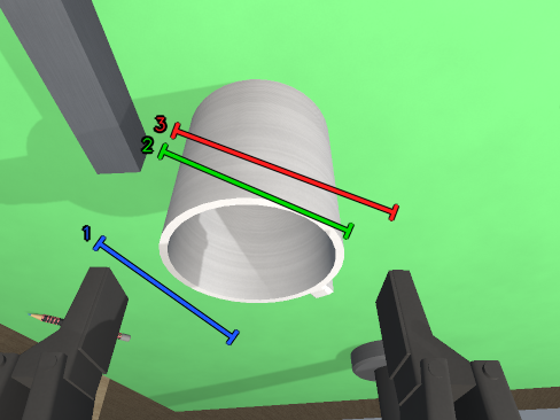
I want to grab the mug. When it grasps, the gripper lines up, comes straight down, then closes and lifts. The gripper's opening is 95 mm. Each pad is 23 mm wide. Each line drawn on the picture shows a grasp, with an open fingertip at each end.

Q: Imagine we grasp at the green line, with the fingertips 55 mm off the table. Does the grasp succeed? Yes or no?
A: Yes
